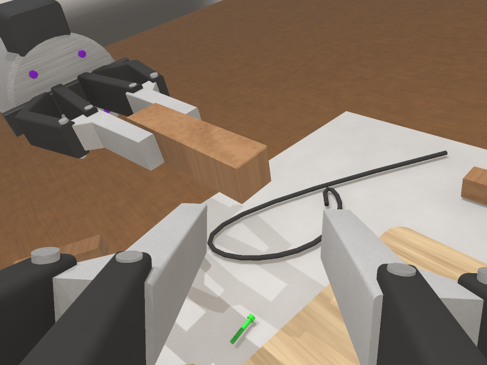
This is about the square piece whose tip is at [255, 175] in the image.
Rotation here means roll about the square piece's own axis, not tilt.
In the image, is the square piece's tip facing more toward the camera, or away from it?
Toward
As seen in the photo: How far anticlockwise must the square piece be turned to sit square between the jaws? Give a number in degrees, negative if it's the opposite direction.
2
